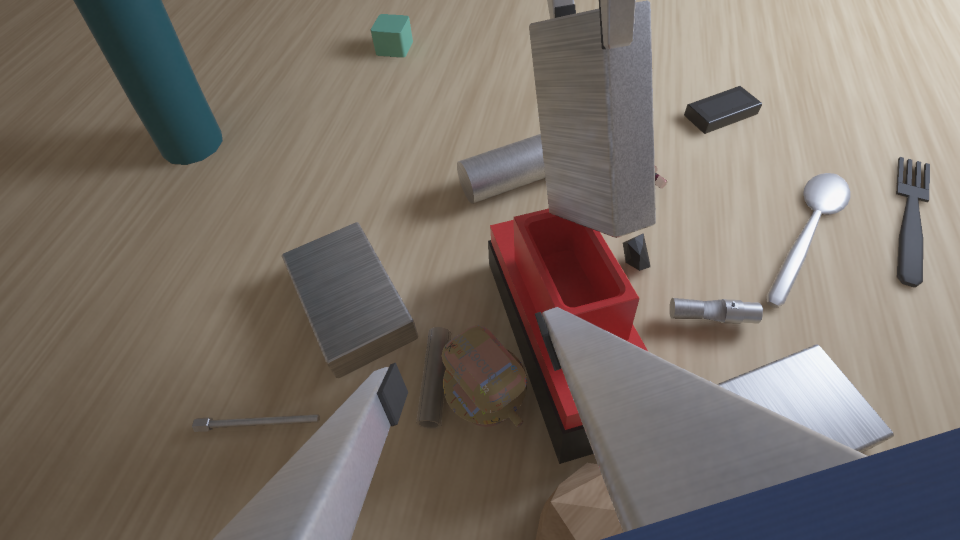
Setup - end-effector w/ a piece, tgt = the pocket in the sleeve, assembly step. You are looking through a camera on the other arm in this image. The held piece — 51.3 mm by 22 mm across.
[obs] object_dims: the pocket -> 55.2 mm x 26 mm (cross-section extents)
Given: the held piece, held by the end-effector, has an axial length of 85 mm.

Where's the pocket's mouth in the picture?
[571, 253]

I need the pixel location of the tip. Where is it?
[598, 218]

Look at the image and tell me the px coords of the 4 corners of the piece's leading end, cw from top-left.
[550, 213], [584, 202], [655, 224], [616, 238]

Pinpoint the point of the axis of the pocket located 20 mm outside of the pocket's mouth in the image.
[574, 222]

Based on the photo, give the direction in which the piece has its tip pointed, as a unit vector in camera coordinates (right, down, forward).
[0.16, 0.91, 0.39]

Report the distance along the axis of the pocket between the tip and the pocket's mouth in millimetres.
13 mm

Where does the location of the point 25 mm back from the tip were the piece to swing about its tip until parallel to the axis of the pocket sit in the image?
[604, 175]

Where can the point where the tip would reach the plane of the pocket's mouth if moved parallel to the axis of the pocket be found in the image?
[595, 238]

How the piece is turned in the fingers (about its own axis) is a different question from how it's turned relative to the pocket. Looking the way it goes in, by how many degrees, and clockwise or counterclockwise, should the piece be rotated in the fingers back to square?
It should be rotated 17.7° clockwise back to square.

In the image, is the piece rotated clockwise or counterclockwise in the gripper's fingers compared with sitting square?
counterclockwise

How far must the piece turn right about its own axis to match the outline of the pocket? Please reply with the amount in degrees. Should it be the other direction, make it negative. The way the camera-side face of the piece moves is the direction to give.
-13.6

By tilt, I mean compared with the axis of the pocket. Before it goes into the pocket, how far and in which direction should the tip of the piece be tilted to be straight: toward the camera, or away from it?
24.5° away from the camera

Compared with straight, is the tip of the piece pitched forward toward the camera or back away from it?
The tip is pitched forward toward the camera.

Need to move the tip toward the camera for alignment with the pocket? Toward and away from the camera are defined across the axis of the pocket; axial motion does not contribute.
yes
